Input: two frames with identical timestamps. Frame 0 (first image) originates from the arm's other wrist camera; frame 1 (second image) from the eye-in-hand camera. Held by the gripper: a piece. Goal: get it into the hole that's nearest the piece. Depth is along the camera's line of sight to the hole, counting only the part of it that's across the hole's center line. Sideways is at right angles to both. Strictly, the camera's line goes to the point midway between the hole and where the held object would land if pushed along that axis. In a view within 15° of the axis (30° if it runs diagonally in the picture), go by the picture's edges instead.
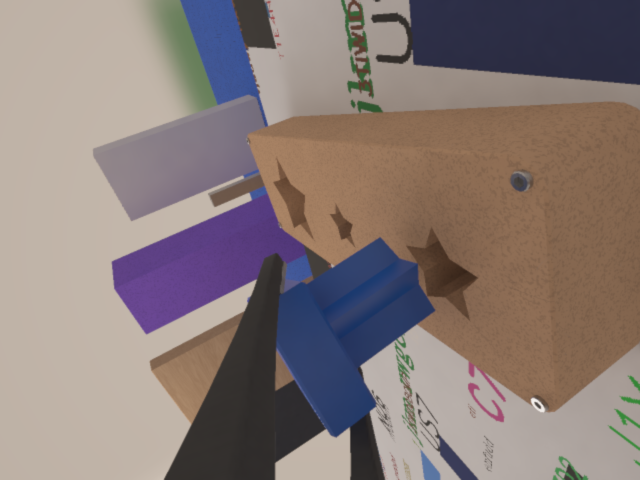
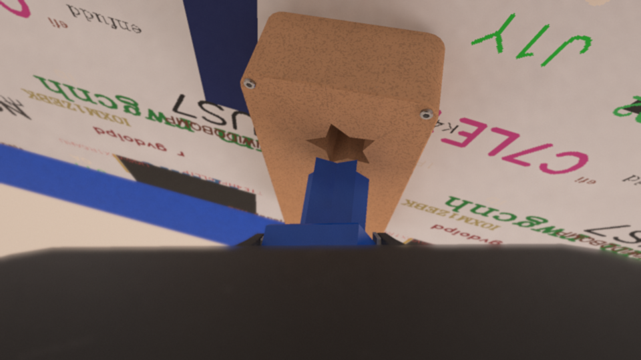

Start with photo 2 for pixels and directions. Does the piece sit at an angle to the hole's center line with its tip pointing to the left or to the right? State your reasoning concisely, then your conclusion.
Tip at [338, 172]
30 mm back along its center line: [330, 227]
If it were straight, that would be at [325, 226]
The difference has a component of 5.9 px to the right
At about 2.11 px/mm, that's 5.9 / 2.11 = 2.8 mm
Its rear end leans asin(2.8 / 30) = 5° that way, so its tip points to the left
So: left

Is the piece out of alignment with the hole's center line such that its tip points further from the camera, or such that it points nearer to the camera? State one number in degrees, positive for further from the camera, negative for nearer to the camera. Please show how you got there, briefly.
Tip at [338, 172]
30 mm back along its center line: [330, 227]
If it were straight, that would be at [325, 226]
The difference has a component of 0.2 px nearer to the camera
At about 0.67 px/mm, that's 0.2 / 0.67 = 0.3 mm
Its rear end leans asin(0.3 / 30) = 1° that way, so its tip points further from the camera
So: 1

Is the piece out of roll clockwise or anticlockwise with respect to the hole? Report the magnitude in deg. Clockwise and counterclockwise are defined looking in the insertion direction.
anticlockwise, 23°

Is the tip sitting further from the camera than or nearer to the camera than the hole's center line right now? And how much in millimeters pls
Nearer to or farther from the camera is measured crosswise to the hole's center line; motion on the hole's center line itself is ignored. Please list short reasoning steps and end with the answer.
Photo 2: tip at [338, 172], hole at [342, 147]
Photo 1: tip at [403, 276], hole at [440, 273]
Let g be the gap along the axis, d the offset away from photo 2's camera, and s the offset to the right in photo 2
s ≈ 1.0 mm
In photo 2 it looks 12.9 mm out along the axis: 0.85 g + 0.53 d = 12.9
In photo 1 it looks -6.0 mm across the axis (down is positive): -0.69 d + 0.72 s = -6.0
Solving: g = 9.1 mm, d = 9.7 mm
So: further, 9.7 mm
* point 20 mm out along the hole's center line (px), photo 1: [395, 300]
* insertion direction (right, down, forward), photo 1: [0.86, -0.43, 0.29]
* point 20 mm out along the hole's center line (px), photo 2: [333, 181]
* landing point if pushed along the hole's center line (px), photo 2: [341, 157]
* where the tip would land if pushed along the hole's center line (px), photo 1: [422, 265]

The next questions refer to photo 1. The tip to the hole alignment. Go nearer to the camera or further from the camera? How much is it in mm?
nearer, 7.8 mm

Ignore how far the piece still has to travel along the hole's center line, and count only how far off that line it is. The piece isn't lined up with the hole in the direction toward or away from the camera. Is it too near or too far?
Too far
